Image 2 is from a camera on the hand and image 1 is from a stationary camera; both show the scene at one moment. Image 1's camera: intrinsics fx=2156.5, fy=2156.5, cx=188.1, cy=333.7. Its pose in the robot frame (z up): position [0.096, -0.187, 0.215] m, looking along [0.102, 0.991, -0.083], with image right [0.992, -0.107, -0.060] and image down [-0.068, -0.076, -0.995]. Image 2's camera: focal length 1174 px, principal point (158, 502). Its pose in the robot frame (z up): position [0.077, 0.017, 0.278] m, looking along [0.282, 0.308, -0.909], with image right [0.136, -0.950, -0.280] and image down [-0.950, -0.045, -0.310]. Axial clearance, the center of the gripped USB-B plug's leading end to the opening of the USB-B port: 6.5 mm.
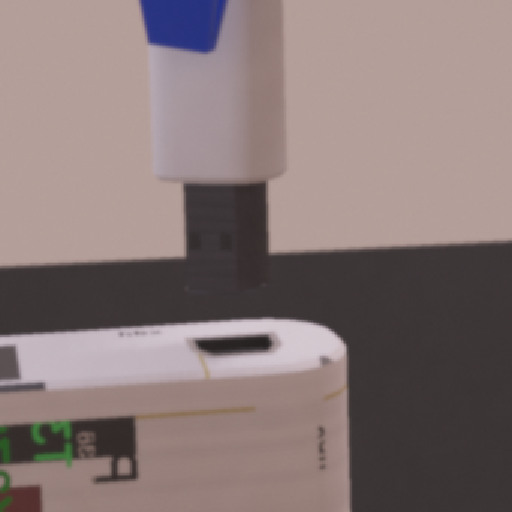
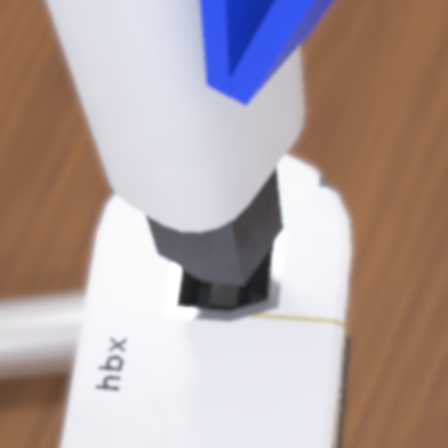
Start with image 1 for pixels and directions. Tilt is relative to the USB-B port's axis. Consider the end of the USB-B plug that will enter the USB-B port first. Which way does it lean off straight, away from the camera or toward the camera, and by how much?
Toward the camera, 2°
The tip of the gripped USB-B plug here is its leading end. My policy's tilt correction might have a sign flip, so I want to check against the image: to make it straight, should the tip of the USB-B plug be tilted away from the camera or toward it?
The tip should be tilted away from the camera.
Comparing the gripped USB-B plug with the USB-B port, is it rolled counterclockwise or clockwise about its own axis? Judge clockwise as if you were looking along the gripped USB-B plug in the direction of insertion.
clockwise
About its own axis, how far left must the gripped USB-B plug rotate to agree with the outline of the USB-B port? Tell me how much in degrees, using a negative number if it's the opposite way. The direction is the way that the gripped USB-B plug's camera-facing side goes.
-28
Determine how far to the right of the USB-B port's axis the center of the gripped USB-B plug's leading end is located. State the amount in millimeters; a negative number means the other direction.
-1.0
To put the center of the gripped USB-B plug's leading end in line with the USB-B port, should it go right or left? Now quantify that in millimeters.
1.0 mm right
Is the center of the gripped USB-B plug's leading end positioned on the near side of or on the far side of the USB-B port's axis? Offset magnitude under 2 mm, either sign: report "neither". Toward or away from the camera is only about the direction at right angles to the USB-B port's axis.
neither
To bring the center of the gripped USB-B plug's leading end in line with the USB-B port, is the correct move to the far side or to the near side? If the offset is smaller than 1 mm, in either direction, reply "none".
none
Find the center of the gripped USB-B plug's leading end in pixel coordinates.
(223, 288)
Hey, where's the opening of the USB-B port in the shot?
(235, 345)
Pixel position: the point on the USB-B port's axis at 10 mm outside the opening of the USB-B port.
(232, 254)
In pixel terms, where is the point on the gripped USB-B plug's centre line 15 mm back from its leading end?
(219, 148)
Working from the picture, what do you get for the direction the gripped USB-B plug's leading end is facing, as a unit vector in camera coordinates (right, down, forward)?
[0.03, 0.98, 0.20]
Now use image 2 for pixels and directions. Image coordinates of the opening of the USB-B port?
(226, 266)
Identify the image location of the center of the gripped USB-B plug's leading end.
(224, 237)
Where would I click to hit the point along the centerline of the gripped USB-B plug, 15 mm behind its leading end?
(200, 117)
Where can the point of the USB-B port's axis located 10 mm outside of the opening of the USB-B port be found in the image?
(218, 200)
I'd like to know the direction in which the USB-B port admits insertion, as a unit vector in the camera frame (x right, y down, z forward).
[0.12, 0.30, 0.95]
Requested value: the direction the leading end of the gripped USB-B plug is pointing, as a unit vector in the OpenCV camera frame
[0.16, 0.31, 0.94]
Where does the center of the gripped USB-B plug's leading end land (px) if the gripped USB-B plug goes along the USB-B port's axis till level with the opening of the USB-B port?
(230, 278)
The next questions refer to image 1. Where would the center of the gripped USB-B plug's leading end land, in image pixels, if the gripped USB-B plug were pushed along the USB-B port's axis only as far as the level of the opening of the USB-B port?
(226, 347)
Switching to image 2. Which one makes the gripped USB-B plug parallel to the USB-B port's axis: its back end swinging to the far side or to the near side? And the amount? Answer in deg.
1° to the near side
